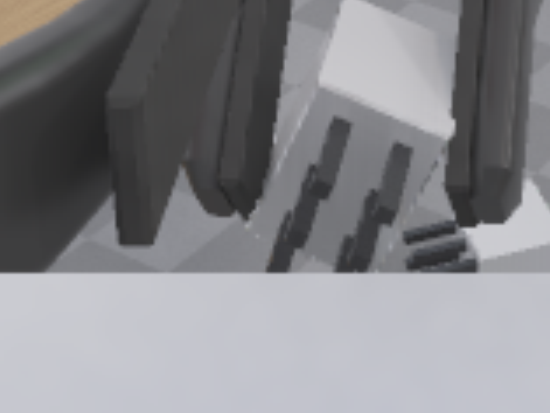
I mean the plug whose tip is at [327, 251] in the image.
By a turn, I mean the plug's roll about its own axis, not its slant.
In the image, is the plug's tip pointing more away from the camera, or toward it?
Toward
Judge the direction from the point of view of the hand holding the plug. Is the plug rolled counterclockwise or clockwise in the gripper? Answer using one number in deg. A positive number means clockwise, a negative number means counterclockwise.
-27
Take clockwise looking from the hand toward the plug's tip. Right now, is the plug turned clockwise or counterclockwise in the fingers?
Counterclockwise
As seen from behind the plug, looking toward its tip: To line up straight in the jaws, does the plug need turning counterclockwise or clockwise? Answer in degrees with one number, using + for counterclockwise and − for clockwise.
-27
